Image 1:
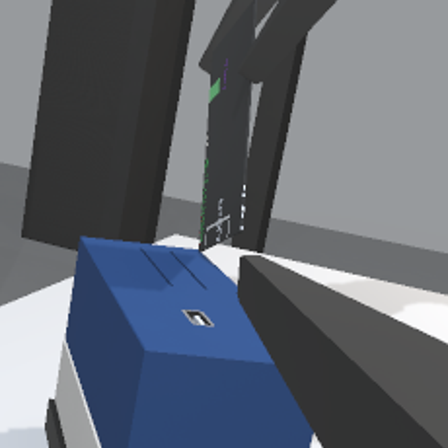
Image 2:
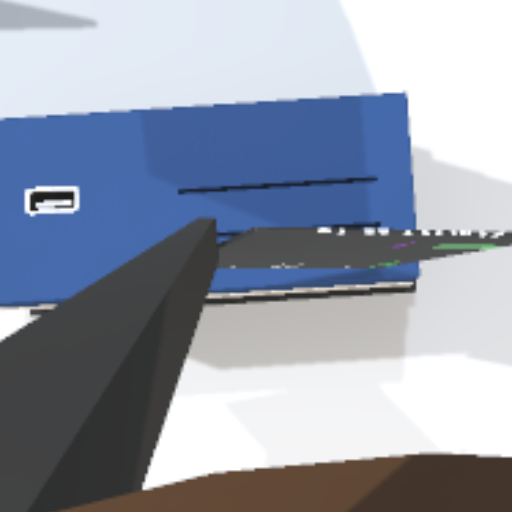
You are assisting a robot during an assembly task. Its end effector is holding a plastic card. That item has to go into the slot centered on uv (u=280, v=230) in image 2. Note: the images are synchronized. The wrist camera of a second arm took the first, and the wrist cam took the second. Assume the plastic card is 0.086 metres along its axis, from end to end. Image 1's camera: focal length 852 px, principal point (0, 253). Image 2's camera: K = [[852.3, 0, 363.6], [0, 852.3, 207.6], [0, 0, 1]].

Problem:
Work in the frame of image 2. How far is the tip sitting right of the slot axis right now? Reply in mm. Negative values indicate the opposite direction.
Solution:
1
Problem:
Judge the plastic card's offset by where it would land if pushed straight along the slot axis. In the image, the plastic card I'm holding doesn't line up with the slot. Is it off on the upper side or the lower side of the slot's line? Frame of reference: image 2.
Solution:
lower
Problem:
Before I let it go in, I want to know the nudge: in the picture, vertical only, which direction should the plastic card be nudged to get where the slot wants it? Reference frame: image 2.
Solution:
Up
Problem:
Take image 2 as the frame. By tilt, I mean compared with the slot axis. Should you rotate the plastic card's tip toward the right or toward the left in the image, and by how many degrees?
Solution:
Toward the right, 22°
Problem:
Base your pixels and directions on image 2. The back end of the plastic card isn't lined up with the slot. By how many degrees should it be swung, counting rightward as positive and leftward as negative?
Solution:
-22°
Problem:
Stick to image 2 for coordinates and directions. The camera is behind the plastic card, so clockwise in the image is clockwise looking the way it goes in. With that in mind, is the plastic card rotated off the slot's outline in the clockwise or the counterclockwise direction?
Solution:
It's rotated off in the clockwise direction.
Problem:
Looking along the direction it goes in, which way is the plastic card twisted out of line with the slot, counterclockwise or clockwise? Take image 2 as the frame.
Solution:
It's twisted 3° clockwise out of line.
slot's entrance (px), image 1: (186, 268)
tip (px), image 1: (218, 243)
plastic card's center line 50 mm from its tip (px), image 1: (227, 115)
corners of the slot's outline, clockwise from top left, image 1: (169, 251), (172, 252), (207, 288), (203, 288)
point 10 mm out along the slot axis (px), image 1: (191, 243)
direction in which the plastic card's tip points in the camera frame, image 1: [-0.10, 0.99, -0.13]
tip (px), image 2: (277, 267)
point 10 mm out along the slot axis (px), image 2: (276, 227)
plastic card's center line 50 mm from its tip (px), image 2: (343, 250)
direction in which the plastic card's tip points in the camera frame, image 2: [-0.36, 0.13, 0.92]
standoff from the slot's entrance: 11 mm
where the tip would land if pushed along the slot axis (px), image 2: (282, 269)
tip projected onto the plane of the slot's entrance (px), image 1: (213, 271)
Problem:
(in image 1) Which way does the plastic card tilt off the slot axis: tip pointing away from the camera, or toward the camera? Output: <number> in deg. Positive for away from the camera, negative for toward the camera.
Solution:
-21
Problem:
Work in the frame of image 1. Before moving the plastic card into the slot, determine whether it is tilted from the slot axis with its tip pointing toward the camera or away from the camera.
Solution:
toward
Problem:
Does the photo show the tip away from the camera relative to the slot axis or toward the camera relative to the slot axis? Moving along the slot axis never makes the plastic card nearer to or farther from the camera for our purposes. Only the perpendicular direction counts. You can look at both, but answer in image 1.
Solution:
away
